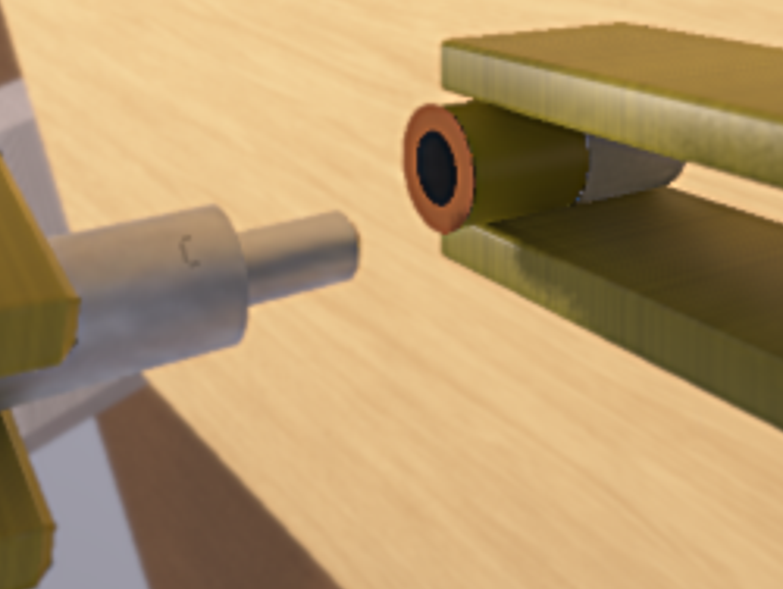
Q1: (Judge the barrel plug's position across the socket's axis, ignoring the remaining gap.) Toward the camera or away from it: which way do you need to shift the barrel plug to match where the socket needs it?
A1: Toward

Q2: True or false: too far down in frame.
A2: True

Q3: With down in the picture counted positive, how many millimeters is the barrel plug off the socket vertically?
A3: 5 mm

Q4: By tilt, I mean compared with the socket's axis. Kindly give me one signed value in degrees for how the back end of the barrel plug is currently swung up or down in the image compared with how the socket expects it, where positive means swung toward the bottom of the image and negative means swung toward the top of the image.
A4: +2°

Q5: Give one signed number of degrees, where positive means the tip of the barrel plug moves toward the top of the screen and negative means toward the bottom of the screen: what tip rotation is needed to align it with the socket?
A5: -2
